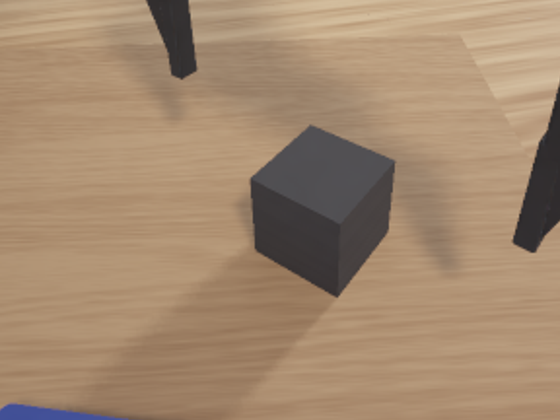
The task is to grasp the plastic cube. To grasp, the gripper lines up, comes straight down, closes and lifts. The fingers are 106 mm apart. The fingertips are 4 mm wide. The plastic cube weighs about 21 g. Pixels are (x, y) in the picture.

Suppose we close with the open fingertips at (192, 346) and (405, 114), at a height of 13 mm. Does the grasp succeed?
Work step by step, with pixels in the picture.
Way in: clear.
The fingers overlap it by 15 mm from their tips.
Width at the pads: 27 mm
Once gripped, the pads press on it head-on.
Weight: about 21 g
Center of mass: (323, 207), 1 mm horizontally from the middle of where it's gripped
The pads can hold that.
Answer: Yes
